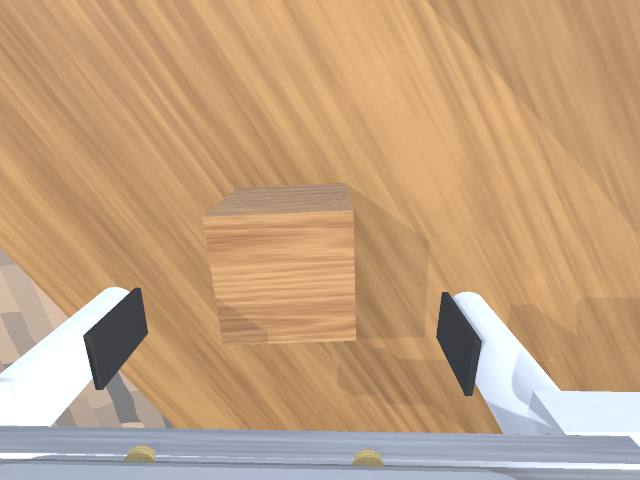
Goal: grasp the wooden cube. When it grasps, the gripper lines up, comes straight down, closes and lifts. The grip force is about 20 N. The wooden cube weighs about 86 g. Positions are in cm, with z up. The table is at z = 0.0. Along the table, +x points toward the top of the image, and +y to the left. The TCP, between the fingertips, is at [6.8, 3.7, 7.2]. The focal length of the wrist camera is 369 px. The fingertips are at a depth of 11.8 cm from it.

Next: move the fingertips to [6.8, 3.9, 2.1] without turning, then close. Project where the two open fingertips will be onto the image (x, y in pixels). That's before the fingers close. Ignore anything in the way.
[193, 253] and [401, 256]

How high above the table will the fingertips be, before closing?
2.1 cm

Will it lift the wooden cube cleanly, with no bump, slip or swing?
Yes

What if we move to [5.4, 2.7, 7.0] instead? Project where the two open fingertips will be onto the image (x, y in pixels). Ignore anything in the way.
[182, 344] and [462, 348]

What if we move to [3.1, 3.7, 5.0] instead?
[183, 364] and [413, 367]

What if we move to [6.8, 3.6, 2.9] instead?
[194, 260] and [412, 263]

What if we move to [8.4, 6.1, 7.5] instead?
[51, 267] and [365, 271]

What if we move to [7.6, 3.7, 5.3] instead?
[165, 263] and [425, 266]

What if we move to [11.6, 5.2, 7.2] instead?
[63, 156] and [401, 159]

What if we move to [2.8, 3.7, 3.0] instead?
[199, 339] and [403, 342]

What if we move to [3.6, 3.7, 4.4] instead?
[187, 344] and [411, 347]
